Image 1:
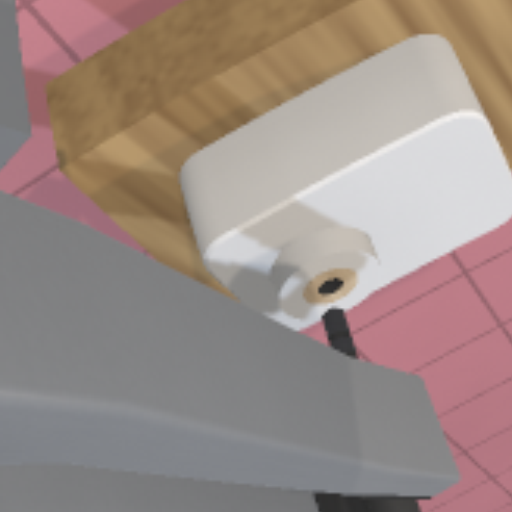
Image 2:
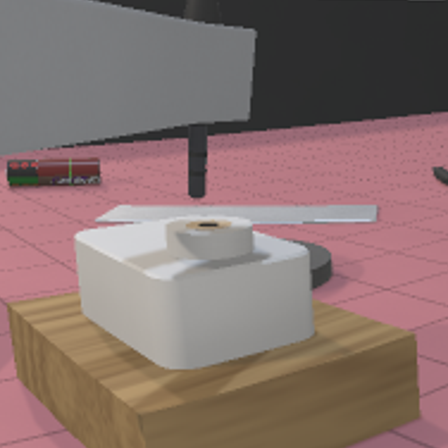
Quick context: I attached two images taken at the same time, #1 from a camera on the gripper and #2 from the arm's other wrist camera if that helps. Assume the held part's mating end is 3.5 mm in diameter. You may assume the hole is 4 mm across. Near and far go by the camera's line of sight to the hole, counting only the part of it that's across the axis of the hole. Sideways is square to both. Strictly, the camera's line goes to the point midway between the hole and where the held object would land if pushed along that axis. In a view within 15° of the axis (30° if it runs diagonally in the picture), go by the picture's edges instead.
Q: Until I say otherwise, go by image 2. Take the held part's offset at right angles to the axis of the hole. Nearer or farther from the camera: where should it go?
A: farther

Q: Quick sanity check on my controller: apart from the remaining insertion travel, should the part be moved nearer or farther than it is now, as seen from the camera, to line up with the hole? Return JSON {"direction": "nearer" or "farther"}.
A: {"direction": "farther"}

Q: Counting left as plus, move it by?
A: -2 mm

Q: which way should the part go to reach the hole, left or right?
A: right

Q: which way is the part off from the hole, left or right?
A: left

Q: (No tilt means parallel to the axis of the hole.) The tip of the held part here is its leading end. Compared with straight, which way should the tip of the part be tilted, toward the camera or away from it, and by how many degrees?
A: Toward the camera, 3°

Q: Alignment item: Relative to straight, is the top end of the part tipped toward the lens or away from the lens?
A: The top end is tipped 3° toward the lens.

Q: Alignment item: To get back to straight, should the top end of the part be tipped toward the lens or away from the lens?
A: The top end should be tipped 3° away from the lens.

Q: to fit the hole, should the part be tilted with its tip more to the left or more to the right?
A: right

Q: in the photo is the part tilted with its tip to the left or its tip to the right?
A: left
